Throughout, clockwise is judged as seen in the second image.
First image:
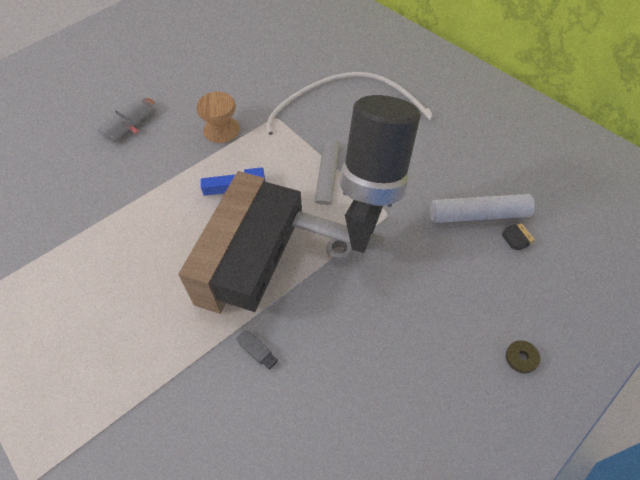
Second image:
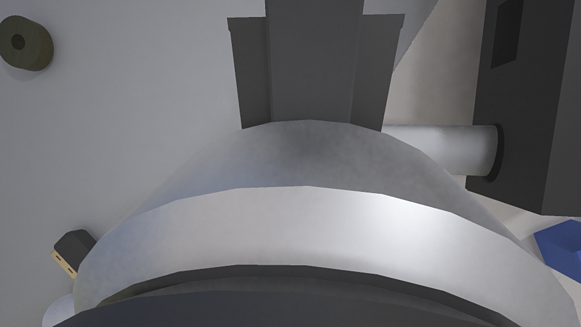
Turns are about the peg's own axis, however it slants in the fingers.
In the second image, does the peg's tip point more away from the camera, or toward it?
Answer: away

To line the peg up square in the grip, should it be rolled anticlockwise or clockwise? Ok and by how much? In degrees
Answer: clockwise, 17°
